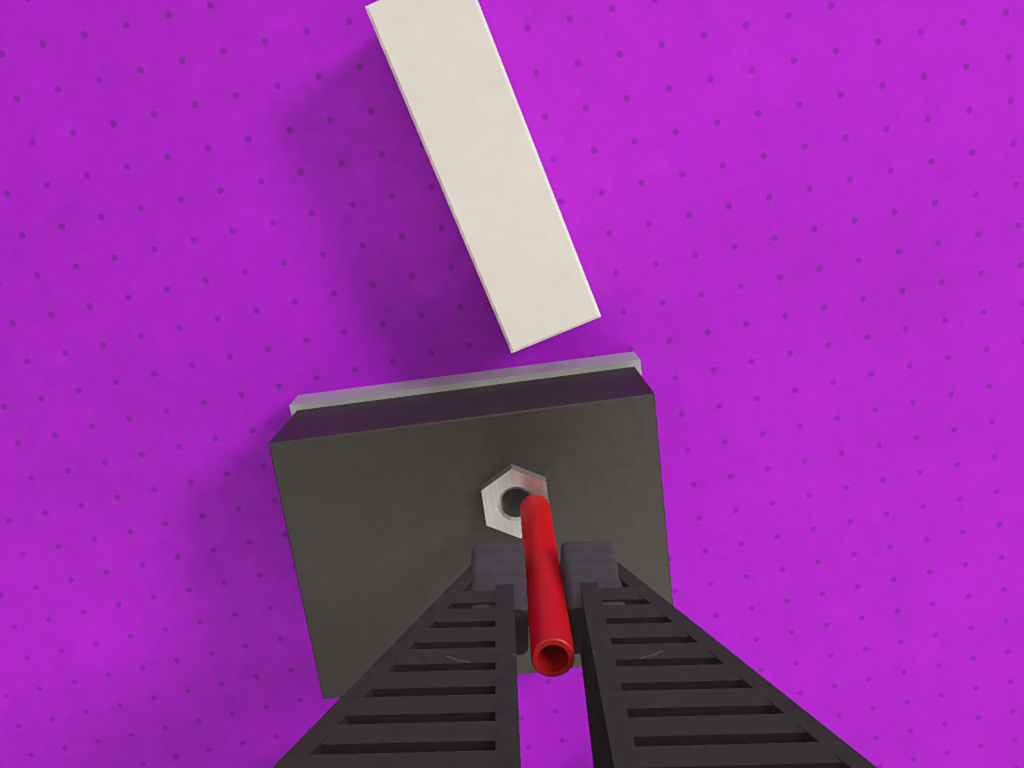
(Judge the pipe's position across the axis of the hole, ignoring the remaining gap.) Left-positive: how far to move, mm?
4 mm
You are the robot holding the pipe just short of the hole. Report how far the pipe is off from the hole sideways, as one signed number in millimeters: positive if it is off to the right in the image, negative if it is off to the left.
+4 mm
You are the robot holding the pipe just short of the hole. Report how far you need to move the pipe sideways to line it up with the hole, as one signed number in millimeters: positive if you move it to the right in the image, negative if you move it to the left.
-4 mm
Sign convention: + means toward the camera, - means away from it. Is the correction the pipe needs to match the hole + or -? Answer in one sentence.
The correction is +.
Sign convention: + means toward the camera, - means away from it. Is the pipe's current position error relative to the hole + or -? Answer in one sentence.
The error is -.
